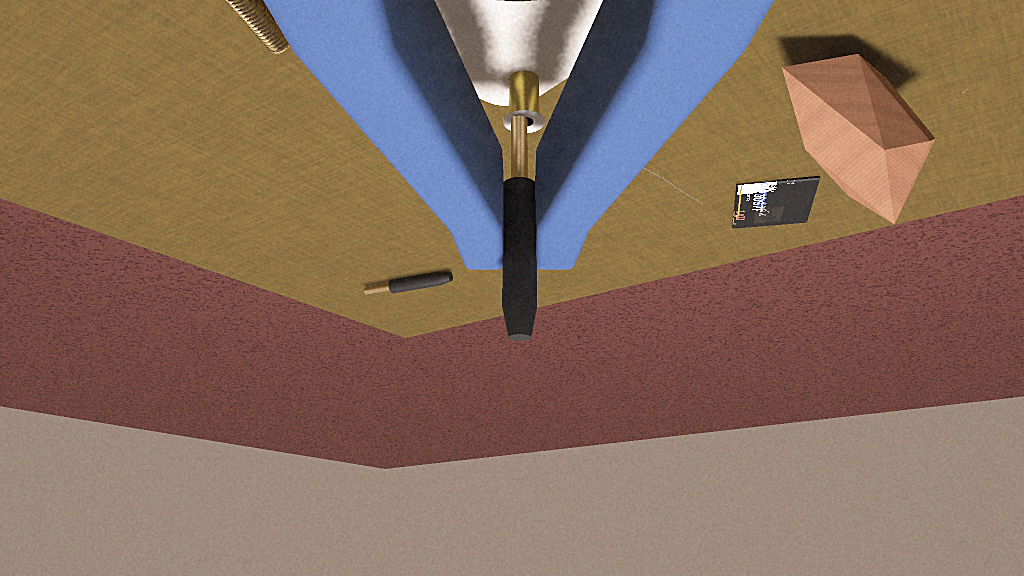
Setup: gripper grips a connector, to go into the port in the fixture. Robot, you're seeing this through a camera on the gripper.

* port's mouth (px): [524, 121]
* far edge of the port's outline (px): [524, 126]
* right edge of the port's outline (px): [533, 121]
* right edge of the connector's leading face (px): [525, 117]
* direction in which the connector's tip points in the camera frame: [0.00, -0.94, 0.35]
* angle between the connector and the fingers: 90 deg

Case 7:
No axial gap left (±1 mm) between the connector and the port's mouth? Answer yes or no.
yes
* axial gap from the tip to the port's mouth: 0 mm
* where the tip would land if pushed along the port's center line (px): [519, 117]

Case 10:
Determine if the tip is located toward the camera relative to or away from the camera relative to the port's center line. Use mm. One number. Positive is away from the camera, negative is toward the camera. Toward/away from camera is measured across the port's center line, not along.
-2

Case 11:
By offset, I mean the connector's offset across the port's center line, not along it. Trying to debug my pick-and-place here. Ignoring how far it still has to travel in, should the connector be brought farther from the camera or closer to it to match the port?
Farther

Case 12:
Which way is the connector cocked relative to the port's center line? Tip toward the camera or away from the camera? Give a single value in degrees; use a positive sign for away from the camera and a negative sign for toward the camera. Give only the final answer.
0

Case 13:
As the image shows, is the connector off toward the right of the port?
No
